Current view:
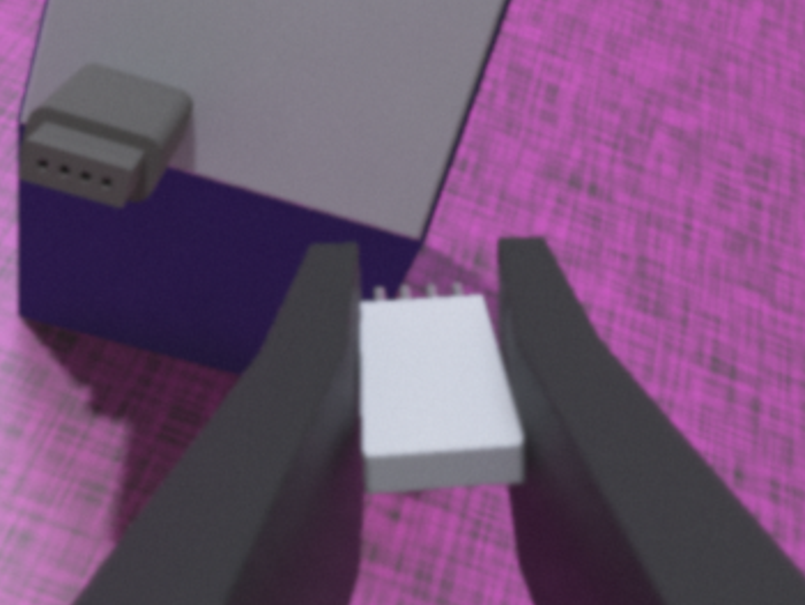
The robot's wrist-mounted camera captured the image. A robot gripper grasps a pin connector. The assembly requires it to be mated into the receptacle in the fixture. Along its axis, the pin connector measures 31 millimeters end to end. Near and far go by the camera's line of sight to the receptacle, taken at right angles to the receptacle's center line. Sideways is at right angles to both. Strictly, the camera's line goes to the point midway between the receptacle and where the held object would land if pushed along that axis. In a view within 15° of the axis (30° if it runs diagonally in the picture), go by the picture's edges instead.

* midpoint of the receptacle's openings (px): [74, 174]
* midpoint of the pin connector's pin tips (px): [418, 289]
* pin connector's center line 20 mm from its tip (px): [432, 389]
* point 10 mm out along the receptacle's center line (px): [49, 204]
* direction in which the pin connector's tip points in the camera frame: [-0.09, -0.26, 0.96]
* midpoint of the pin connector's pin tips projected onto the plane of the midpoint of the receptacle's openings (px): [414, 190]
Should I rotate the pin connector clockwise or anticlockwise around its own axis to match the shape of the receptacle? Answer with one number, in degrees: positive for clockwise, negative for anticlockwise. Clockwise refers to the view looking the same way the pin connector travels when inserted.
20.3
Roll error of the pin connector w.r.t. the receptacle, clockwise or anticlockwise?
anticlockwise
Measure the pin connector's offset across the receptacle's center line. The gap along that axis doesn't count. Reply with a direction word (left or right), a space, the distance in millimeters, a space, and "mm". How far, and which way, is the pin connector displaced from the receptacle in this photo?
right 38.4 mm
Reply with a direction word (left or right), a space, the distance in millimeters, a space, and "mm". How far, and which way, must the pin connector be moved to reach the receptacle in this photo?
left 38.4 mm
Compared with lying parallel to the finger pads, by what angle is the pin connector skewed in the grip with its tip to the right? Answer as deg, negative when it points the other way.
-3.1
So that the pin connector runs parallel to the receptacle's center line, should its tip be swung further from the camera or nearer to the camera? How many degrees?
3.1° nearer
